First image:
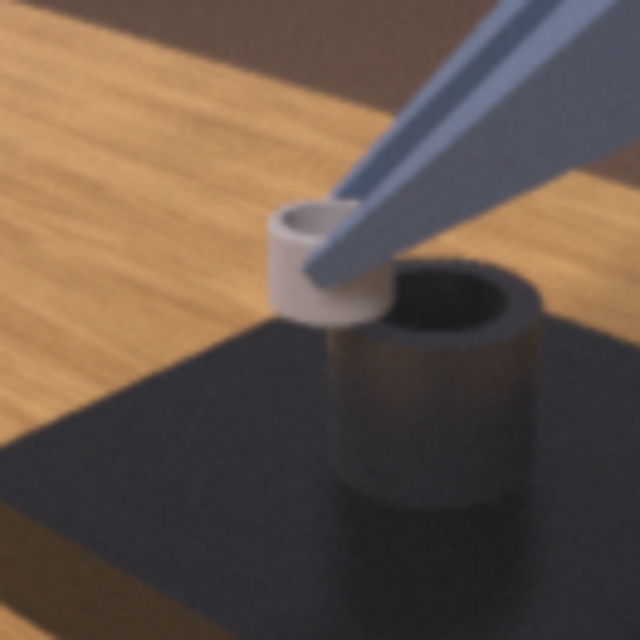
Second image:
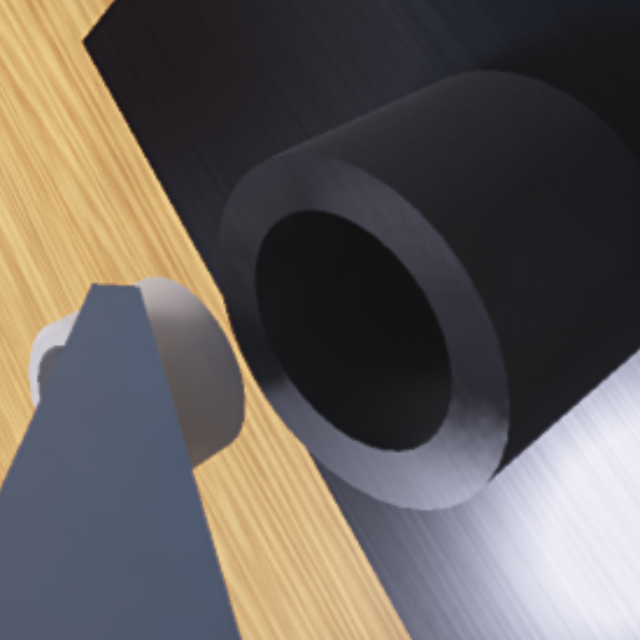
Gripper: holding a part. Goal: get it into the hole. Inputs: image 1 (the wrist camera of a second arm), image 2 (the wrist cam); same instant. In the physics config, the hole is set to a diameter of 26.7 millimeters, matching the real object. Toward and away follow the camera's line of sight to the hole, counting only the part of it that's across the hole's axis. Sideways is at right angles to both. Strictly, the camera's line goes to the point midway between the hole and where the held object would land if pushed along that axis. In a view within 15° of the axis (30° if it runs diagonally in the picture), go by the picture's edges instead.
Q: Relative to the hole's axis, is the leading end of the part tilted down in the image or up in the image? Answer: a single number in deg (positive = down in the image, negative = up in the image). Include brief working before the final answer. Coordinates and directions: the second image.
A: Leading end at (180, 363)
10 mm back along its center line: (115, 399)
If it were straight, that would be at (114, 401)
The difference has a component of 0.8 px up in the image
At about 9.21 px/mm, that's 0.8 / 9.21 = 0.1 mm
Its tail end leans asin(0.1 / 10) = 1° that way, so its leading end points down in the image
Final answer: 1

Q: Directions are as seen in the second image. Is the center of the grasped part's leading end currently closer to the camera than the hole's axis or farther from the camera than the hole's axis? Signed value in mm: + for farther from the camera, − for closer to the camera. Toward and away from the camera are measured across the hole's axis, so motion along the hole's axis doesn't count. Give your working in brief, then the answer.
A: The second image: leading end at (180, 363), hole at (344, 330)
The first image: leading end at (330, 299), hole at (436, 299)
Let g be the gap along the axis, d the offset away from the second image's camera, and s the offset downward in the second image
s ≈ -6.0 mm
In the second image it looks 18.6 mm out along the axis: 0.78 g + 0.63 d + 0.02 s = 18.6
In the first image it looks -0.3 mm out along the axis: 0.9 g - 0.34 d - 0.26 s = -0.3
Solving: g = 6.2 mm, d = 22.0 mm
Final answer: 22.0

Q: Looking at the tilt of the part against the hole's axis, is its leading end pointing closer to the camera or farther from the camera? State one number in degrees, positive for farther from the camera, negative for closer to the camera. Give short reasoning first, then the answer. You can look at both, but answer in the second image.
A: If it were straight, the part would be seen about 59° from end-on
It's seen about 57° from end-on
Its tail end leans 59 - 57 = 2° closer to the camera, so its leading end points farther from the camera
Final answer: 2

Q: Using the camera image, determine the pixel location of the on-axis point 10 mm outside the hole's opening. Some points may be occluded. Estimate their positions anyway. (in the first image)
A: (436, 249)

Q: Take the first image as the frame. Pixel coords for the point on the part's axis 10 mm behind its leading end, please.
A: (330, 245)

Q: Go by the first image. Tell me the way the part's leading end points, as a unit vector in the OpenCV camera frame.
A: [-0.03, 0.92, 0.39]

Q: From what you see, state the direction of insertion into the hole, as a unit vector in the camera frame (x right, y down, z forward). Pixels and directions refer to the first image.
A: [-0.01, 0.90, 0.43]

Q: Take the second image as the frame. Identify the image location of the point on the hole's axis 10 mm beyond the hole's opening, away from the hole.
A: (279, 371)

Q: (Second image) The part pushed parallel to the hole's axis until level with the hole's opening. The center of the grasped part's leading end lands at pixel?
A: (219, 340)

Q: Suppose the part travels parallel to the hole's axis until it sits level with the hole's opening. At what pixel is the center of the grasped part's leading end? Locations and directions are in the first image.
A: (330, 332)
